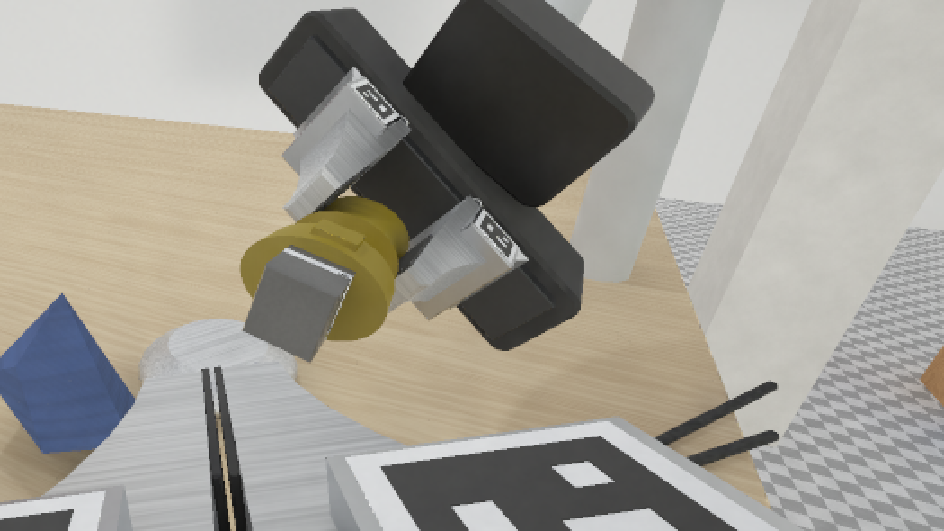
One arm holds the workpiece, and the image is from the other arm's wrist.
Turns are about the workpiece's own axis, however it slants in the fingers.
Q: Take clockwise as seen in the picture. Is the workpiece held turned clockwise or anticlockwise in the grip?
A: Anticlockwise
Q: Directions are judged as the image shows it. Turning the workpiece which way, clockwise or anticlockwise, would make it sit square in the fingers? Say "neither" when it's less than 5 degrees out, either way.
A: Clockwise
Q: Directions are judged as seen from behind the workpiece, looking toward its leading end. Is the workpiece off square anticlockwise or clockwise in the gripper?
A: Clockwise
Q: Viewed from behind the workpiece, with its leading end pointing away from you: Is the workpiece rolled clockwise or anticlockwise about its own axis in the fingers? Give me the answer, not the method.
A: Clockwise
